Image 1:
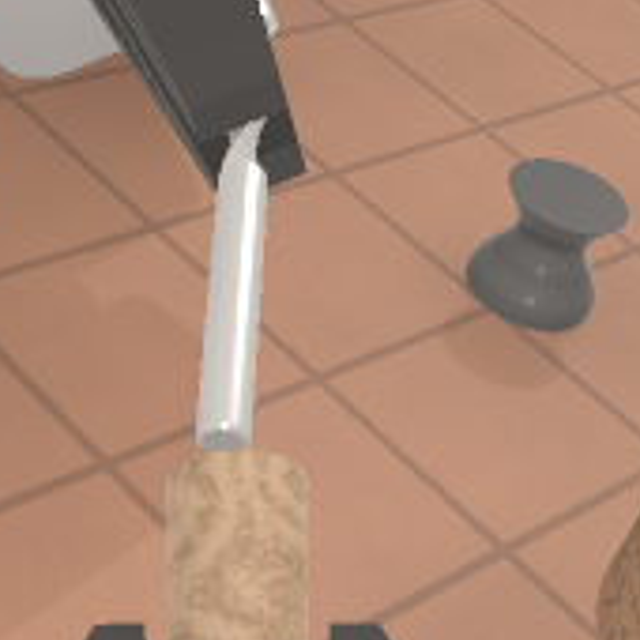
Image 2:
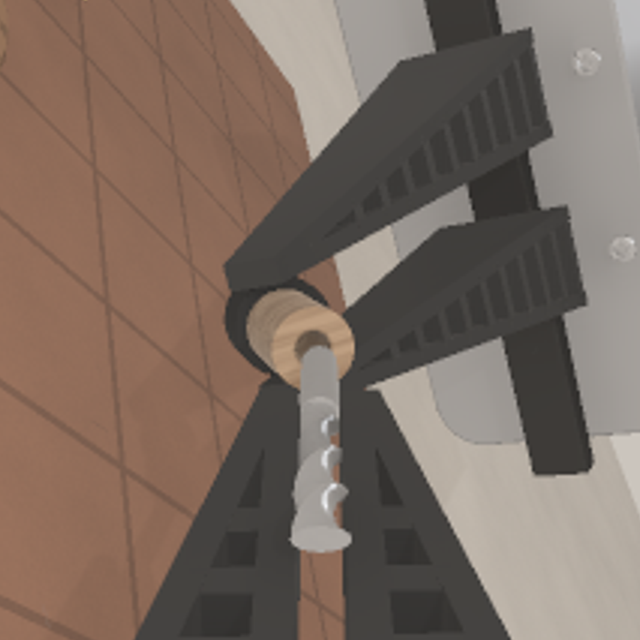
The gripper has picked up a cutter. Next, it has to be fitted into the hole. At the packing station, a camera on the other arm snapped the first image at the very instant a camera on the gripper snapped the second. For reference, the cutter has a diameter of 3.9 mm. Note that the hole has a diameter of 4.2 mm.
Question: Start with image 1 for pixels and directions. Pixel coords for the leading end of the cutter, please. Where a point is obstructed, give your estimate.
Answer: (222, 443)
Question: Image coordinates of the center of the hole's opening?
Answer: (237, 478)
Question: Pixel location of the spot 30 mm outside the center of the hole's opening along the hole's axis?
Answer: (236, 110)
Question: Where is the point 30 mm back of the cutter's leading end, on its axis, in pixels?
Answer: (246, 144)
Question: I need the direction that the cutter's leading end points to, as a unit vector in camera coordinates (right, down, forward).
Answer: [-0.05, 0.88, -0.48]
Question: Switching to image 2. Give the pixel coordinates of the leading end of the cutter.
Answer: (319, 362)
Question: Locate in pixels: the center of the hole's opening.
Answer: (313, 349)
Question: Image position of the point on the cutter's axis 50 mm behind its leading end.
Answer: (320, 499)
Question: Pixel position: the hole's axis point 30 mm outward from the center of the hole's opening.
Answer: (390, 407)
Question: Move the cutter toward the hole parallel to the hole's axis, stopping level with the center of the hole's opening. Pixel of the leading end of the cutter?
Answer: (313, 358)
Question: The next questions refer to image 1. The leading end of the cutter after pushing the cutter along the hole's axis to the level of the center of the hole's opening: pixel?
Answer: (222, 480)
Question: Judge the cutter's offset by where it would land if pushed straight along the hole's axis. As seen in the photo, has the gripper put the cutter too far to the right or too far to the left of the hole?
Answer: It has put it too far to the left.
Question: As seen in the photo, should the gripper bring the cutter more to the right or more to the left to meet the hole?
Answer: It should bring it more to the right.
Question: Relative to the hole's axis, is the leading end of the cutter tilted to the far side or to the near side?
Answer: near side
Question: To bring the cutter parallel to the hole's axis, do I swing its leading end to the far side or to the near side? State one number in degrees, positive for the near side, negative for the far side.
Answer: -13
